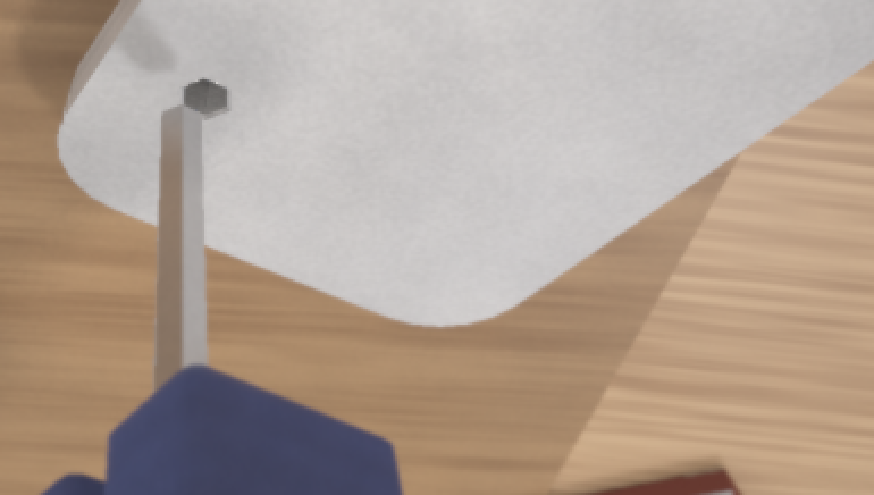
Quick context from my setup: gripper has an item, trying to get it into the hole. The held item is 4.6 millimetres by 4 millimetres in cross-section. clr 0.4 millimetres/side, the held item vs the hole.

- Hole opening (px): (204, 99)
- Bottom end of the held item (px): (180, 119)
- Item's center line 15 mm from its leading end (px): (180, 226)
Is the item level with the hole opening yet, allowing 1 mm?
No
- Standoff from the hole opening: 5 mm
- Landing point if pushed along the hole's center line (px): (185, 88)
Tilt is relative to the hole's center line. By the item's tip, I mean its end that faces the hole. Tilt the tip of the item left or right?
Right
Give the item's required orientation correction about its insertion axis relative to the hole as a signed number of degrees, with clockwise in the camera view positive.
-6°
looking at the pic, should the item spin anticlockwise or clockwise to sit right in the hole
anticlockwise
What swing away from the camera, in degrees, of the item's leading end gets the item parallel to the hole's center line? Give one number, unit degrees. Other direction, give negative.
-6
